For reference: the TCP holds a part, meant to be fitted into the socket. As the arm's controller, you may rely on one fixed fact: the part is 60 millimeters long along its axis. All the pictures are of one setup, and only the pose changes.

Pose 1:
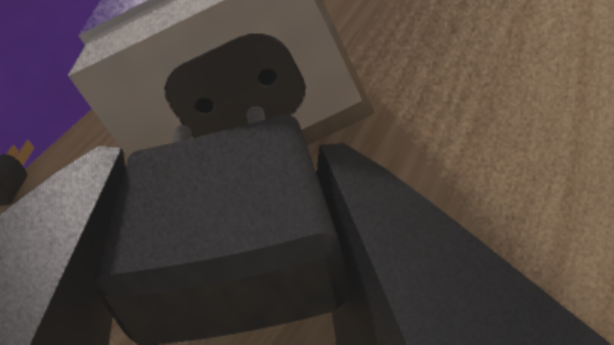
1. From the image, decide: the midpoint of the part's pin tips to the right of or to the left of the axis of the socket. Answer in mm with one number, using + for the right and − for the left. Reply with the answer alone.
-5

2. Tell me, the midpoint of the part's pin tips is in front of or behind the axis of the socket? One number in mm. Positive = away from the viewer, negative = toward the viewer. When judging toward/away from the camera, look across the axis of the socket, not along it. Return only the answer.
2

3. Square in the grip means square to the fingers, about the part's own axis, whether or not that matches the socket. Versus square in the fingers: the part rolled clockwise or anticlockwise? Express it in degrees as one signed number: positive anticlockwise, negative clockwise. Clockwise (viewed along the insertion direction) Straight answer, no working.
14.9

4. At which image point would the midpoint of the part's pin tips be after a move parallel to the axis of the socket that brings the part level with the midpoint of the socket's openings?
x=218, y=100

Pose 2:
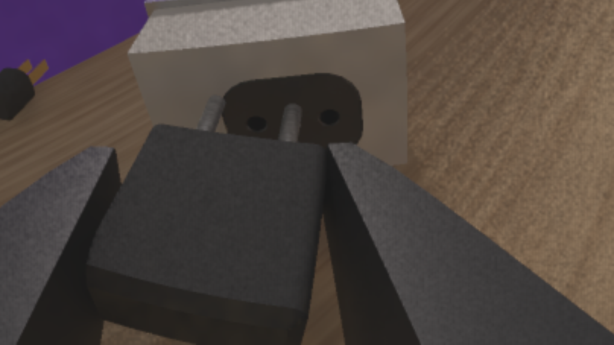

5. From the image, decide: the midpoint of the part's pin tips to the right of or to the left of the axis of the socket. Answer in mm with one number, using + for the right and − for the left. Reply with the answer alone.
-10

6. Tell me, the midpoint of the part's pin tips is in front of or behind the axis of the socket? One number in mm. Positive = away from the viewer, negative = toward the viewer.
-7

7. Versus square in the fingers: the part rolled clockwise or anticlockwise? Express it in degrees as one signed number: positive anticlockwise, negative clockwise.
0.3

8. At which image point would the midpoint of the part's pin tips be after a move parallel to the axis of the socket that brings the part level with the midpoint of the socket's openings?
x=256, y=97

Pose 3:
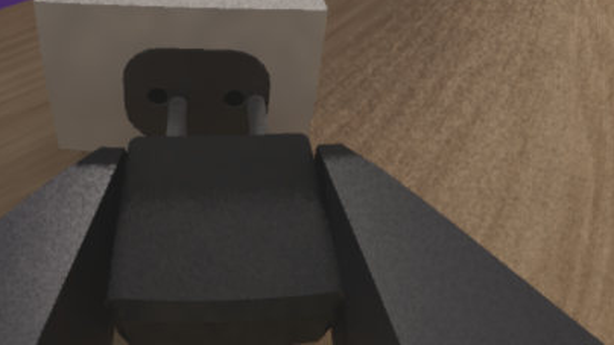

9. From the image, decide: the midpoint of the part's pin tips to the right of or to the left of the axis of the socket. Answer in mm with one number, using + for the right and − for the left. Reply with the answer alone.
5

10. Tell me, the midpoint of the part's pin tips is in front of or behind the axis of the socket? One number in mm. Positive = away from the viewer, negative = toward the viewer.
0

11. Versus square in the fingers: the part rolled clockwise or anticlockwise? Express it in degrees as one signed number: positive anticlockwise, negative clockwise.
-1.4

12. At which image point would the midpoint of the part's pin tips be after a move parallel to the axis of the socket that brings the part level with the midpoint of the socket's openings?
x=216, y=99

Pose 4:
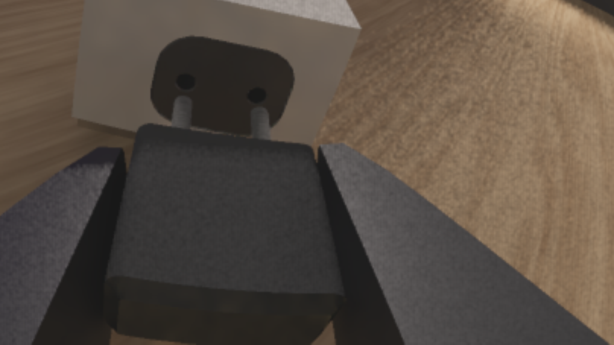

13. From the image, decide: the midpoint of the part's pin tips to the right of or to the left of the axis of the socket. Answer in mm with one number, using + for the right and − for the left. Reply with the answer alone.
0

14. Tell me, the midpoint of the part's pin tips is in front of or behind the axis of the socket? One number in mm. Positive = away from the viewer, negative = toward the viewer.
0

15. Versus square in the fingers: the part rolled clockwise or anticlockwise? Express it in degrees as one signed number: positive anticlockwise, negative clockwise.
-11.7

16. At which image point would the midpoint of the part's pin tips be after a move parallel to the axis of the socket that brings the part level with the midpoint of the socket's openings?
x=221, y=90

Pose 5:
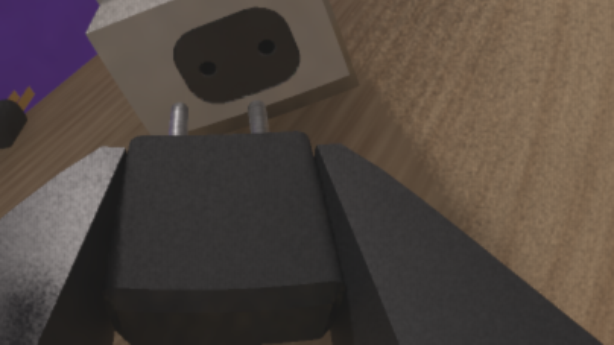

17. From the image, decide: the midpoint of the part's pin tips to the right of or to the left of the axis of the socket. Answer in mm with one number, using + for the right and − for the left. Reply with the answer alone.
-5

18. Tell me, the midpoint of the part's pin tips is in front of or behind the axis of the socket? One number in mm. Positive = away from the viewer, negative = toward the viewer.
-3

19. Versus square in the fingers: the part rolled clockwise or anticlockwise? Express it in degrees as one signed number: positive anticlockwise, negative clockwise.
0.0

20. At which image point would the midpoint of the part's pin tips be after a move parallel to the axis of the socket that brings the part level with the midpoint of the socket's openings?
x=219, y=50

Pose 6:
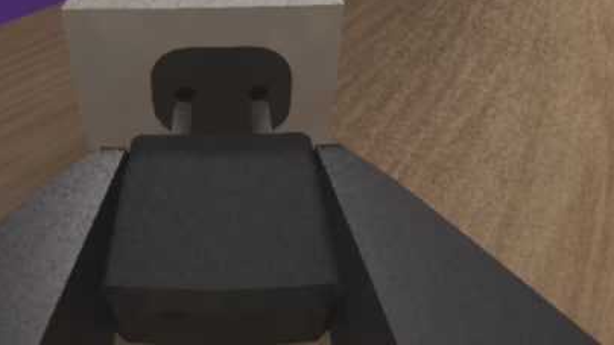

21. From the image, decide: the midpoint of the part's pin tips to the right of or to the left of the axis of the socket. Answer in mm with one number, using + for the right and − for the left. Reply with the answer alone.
0

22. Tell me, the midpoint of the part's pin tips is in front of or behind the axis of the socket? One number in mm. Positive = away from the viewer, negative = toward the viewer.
0

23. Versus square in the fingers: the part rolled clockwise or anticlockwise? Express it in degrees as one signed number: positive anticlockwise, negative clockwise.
0.0

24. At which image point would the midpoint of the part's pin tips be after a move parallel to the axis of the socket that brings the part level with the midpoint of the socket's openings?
x=221, y=95

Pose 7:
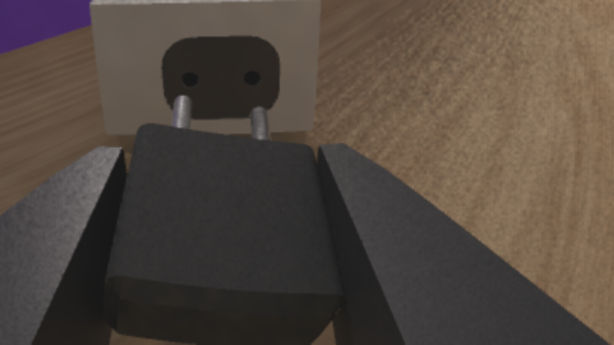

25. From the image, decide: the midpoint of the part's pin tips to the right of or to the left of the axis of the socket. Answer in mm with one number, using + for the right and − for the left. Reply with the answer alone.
0

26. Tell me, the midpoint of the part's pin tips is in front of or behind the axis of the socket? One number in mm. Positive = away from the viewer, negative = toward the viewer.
-7

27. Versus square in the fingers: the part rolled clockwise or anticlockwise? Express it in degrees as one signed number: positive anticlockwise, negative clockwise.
-12.1

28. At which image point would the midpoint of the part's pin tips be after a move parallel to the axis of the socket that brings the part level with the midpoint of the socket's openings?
x=220, y=59

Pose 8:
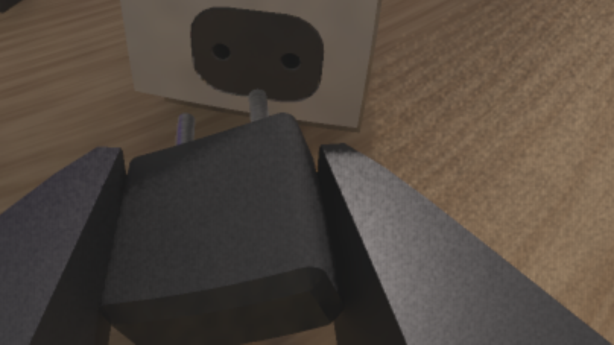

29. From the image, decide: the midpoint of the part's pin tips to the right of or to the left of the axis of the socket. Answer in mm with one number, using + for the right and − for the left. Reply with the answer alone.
-3

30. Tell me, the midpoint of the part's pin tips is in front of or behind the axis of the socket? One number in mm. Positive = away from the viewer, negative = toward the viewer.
6

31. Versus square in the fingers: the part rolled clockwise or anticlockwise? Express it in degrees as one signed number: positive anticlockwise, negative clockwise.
21.7

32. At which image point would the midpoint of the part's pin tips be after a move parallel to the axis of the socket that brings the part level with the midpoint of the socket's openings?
x=238, y=69
